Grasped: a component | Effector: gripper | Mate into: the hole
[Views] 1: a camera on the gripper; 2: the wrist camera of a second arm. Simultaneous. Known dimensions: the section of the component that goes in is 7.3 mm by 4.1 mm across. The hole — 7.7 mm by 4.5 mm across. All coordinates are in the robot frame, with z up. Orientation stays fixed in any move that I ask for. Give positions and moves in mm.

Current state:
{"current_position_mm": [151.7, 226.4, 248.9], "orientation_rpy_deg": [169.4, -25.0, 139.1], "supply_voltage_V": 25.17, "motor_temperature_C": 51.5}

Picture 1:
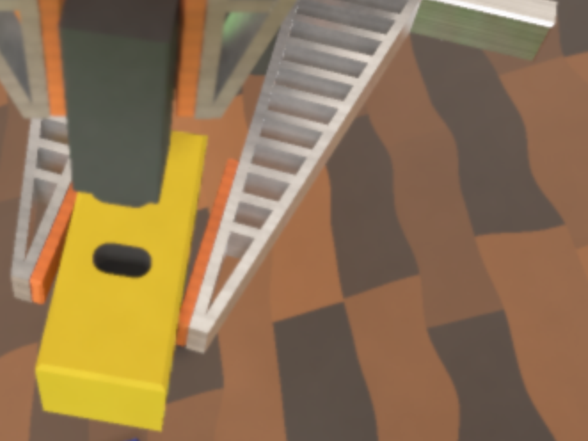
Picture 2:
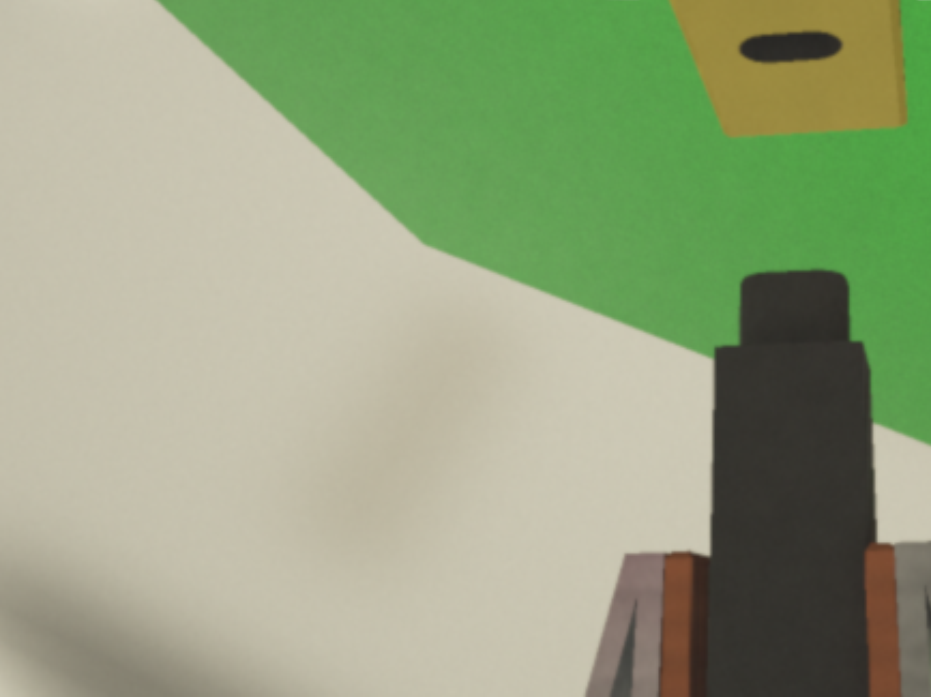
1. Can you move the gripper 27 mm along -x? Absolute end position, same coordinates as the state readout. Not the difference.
[124.7, 226.4, 248.9]
